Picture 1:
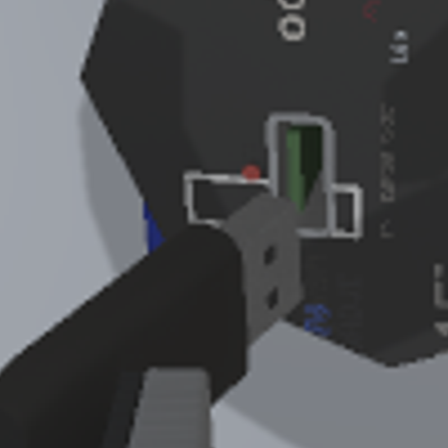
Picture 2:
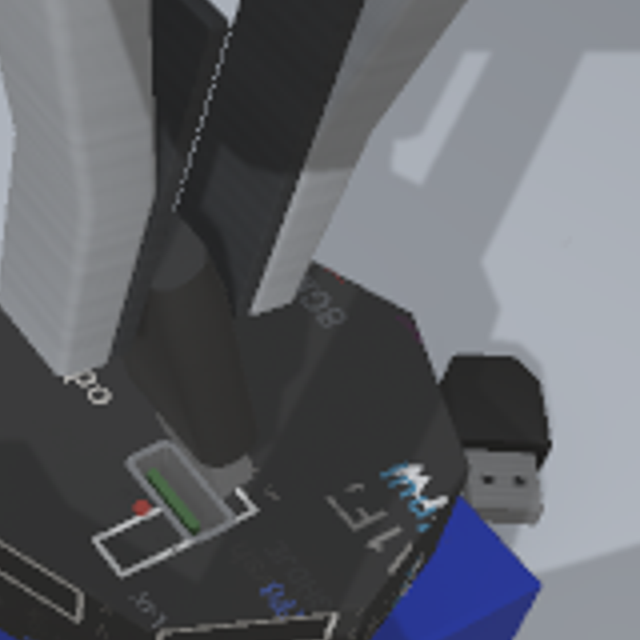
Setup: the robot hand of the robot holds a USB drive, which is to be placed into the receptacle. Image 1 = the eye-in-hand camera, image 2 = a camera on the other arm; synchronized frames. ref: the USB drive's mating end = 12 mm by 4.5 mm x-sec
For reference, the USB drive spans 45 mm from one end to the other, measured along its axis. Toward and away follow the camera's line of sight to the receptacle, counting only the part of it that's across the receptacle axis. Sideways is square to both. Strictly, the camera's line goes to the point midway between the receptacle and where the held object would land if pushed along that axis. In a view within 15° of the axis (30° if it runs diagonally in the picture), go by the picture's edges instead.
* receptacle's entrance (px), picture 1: (301, 176)
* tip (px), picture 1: (282, 246)
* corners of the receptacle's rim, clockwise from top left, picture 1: (275, 120), (323, 124), (327, 230), (280, 226)
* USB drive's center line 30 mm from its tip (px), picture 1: (109, 390)
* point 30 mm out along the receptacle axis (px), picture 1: (235, 323)
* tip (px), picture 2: (207, 451)
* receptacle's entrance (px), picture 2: (180, 491)
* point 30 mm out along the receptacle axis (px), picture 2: (219, 313)
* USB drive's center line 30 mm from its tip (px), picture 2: (165, 313)
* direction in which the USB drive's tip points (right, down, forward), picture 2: [0.24, 0.35, 0.91]
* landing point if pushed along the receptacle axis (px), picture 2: (194, 507)
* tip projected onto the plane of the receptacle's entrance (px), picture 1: (303, 199)
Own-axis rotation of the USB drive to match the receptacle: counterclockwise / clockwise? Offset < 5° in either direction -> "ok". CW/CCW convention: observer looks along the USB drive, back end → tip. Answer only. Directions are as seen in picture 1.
ok
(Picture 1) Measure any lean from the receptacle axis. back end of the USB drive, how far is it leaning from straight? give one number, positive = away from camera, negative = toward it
+9°
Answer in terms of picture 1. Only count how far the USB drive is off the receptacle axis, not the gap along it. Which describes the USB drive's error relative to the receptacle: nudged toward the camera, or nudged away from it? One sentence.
It's nudged away from the camera.
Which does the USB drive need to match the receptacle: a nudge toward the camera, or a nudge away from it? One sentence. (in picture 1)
It needs a nudge toward the camera.
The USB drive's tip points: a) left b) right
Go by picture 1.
b
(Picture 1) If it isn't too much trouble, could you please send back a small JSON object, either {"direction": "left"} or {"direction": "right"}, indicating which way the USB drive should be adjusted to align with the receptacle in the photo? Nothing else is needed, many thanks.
{"direction": "left"}
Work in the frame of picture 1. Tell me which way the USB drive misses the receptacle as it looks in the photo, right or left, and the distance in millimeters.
Right, 1.2 millimeters
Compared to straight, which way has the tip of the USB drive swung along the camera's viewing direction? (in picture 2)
Away from the camera
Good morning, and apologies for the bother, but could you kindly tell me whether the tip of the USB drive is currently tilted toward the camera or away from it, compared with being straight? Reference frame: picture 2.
Away
